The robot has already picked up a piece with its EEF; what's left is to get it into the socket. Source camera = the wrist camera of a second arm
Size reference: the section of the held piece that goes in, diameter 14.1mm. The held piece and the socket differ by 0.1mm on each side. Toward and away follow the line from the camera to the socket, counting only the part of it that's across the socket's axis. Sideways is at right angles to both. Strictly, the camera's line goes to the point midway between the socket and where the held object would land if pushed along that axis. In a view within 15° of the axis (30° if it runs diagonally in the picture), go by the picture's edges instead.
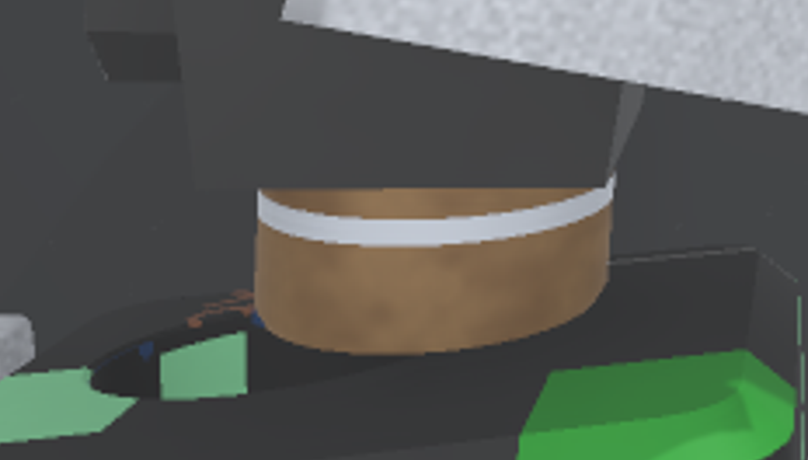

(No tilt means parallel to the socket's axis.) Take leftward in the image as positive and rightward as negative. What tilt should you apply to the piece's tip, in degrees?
-4°
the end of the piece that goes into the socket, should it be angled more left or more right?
right
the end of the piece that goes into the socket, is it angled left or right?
left
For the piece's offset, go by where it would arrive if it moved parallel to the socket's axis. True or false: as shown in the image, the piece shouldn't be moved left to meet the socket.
False
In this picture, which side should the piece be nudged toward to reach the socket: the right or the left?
It should be nudged toward the left.
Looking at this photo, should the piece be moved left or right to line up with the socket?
It should be moved left.
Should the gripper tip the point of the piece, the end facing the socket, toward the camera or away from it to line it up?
Toward the camera
